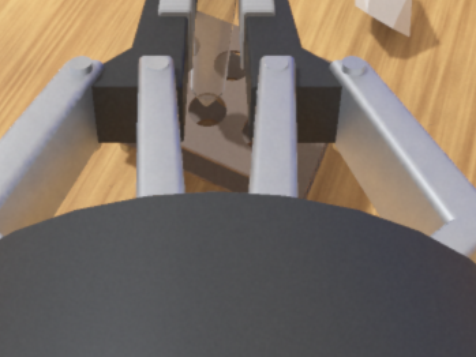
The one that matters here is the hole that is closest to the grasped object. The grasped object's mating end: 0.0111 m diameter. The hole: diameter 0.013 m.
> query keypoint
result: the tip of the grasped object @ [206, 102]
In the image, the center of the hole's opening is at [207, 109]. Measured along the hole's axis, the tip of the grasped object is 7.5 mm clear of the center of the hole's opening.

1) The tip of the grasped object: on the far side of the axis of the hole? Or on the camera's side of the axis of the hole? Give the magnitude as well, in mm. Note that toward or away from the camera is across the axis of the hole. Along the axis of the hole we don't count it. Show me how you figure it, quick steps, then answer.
Tip at [206, 102], hole at [207, 109]
Gap along the axis ≈ 7.5 mm
Pushed straight in, it lands at [206, 114]
Its miss has a component of 4.5 px towards the camera
Scale that way ≈ 2.62 px/mm
Offset = 4.5 / 2.62 = 1.7 mm
Answer: 1.7 mm to the camera's side

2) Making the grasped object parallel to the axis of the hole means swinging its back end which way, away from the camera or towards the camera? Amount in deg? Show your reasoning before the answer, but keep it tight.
Tip at [206, 102]
30 mm back along its center line: [211, 46]
If it were straight, that would be at [204, 49]
The difference has a component of 3.3 px away from the camera
At about 2.81 px/mm, that's 3.3 / 2.81 = 1.2 mm
Its back end leans asin(1.2 / 30) = 2° that way, so its tip points towards the camera
Answer: 2° towards

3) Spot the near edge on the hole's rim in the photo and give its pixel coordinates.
[207, 126]

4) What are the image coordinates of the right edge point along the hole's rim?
[226, 109]

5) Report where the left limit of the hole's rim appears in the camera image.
[188, 110]

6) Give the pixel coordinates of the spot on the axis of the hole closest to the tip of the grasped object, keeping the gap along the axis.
[207, 97]
